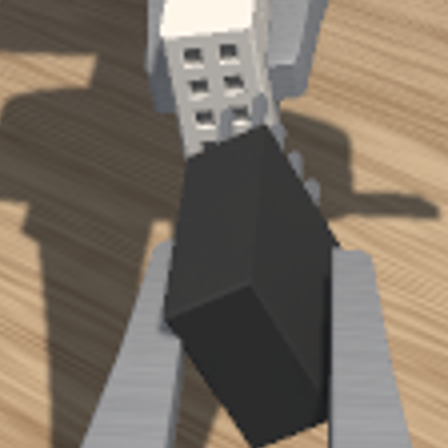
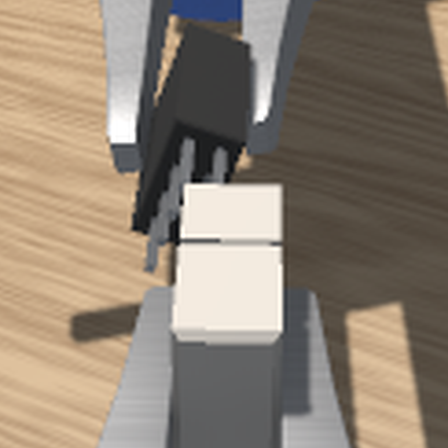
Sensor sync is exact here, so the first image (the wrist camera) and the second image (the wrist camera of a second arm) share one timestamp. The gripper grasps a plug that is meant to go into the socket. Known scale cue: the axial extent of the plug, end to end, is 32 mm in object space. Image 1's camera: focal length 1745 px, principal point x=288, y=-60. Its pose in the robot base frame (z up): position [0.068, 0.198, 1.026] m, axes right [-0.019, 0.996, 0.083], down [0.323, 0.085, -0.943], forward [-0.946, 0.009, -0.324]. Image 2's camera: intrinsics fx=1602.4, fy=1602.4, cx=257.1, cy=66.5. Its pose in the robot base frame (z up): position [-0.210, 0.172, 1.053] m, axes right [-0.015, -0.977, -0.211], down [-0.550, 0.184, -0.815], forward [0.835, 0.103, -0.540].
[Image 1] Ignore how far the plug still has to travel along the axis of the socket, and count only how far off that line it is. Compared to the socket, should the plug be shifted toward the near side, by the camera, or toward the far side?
Toward the near side, 0.7 mm.
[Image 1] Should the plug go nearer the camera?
Yes
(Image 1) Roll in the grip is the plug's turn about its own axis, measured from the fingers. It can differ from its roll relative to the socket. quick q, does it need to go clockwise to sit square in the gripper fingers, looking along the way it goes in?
yes
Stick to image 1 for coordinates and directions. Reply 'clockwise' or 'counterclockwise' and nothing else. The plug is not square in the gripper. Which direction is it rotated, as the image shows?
counterclockwise
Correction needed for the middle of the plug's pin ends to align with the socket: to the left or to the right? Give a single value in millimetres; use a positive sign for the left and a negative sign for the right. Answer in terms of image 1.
5.4
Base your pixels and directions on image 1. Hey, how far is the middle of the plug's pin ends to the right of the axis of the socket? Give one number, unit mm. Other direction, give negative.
5.4
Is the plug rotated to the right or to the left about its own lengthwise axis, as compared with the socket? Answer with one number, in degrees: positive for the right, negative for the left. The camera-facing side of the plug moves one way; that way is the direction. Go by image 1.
-19.4
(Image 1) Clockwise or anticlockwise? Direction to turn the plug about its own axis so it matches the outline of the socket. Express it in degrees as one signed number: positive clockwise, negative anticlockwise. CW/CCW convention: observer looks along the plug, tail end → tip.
19.4
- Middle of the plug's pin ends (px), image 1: x=270, y=149
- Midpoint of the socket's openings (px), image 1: x=218, y=102
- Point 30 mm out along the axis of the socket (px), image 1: x=195, y=287
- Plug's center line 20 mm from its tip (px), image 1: x=259, y=275
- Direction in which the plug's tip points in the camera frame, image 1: [0.04, -0.42, 0.90]
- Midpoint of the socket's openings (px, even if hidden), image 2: x=232, y=253
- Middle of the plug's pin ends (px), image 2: x=183, y=233
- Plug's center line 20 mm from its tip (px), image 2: x=193, y=135
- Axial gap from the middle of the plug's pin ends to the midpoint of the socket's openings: 6.5 mm
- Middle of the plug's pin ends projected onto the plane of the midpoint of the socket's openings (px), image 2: x=179, y=269
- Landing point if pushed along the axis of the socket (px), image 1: x=272, y=114
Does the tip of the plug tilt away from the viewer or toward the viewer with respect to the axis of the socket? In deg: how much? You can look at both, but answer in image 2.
0.1° away
